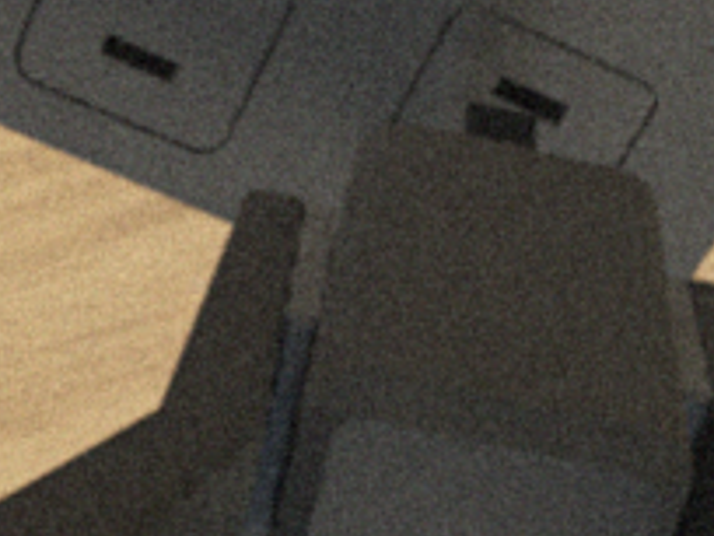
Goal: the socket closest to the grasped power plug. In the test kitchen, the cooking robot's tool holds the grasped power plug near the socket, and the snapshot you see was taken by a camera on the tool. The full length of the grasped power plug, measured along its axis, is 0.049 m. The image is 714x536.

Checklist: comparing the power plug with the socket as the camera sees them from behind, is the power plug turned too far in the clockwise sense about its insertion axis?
No

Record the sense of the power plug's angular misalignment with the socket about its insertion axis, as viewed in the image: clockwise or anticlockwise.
anticlockwise

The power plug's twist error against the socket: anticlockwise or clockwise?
The twist error is anticlockwise.

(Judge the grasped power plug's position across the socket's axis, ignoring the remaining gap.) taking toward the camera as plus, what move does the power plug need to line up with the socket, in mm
-1.0 mm

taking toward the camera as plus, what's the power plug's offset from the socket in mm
+1.0 mm

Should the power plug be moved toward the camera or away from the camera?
away from the camera

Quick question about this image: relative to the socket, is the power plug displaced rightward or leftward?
It's displaced leftward.

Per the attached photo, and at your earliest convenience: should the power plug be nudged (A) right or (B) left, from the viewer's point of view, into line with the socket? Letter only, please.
A

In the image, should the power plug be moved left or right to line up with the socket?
Right
